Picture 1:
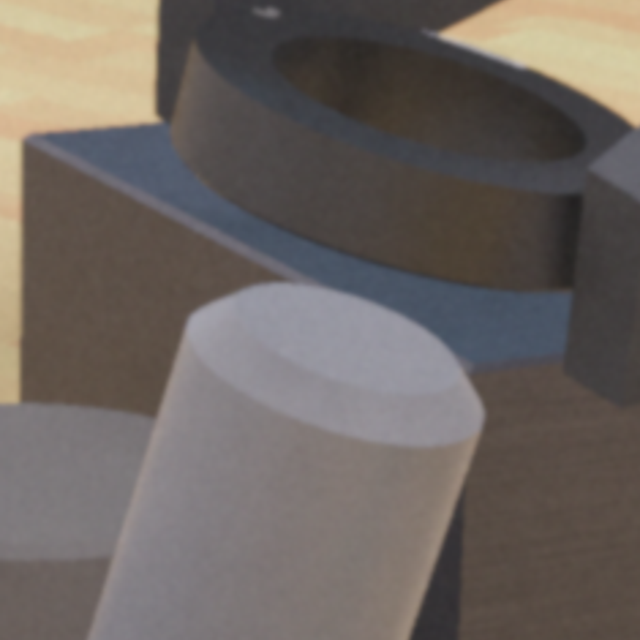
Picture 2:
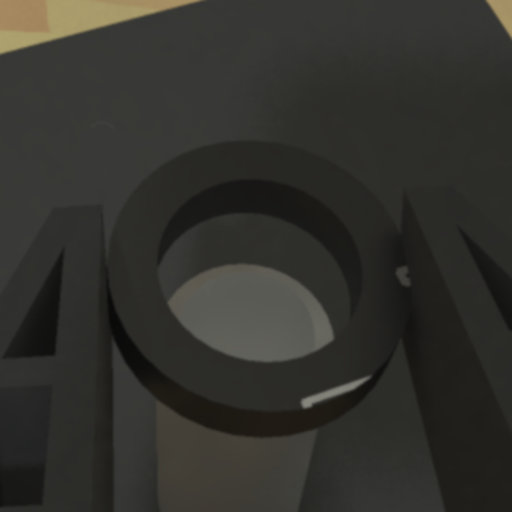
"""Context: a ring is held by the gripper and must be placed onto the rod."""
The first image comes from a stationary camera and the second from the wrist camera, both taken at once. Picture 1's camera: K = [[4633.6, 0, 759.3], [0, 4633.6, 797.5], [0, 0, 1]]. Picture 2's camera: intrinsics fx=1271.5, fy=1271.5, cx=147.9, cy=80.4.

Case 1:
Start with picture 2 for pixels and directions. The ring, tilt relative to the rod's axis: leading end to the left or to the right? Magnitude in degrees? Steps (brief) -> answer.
Leading end at [252, 297]
10 mm back along its center line: [267, 236]
If it were straight, that would be at [259, 235]
The difference has a component of 8.0 px to the right
At about 13.13 px/mm, that's 8.0 / 13.13 = 0.6 mm
Its tail end leans asin(0.6 / 10) = 3° that way, so its leading end points to the left
Answer: 3° left

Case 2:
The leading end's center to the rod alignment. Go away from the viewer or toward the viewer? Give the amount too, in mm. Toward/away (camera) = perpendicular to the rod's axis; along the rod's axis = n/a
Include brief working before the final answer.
Picture 2: leading end at [252, 297], rod at [246, 332]
Picture 1: leading end at [402, 197], rod at [347, 338]
Let g be the gap along the axis, d the offset away from picture 2's camera, and s the offset to the right in picture 2
s ≈ 0.2 mm
In picture 2 it looks 2.9 mm out along the axis: 0.45 g + 0.89 d = 2.9
In picture 1 it looks 7.6 mm out along the axis: 0.93 g - 0.27 d + 0.24 s = 7.6
Solving: g = 7.9 mm, d = -0.7 mm
Answer: 0.7 mm away

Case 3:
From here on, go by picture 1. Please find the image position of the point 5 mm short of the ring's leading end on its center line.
[427, 105]

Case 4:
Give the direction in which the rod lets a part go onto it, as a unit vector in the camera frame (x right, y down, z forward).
[-0.33, 0.85, 0.42]

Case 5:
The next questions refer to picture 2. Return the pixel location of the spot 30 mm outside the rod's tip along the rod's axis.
[268, 136]

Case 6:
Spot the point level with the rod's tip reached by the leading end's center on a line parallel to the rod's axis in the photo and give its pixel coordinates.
[247, 340]

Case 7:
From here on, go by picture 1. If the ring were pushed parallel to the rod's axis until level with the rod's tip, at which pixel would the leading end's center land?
[356, 336]

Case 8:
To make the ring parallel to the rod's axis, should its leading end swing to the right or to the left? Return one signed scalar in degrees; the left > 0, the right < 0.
3

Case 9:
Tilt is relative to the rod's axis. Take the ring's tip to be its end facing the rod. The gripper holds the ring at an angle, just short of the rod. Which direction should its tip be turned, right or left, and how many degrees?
Left, 3 degrees
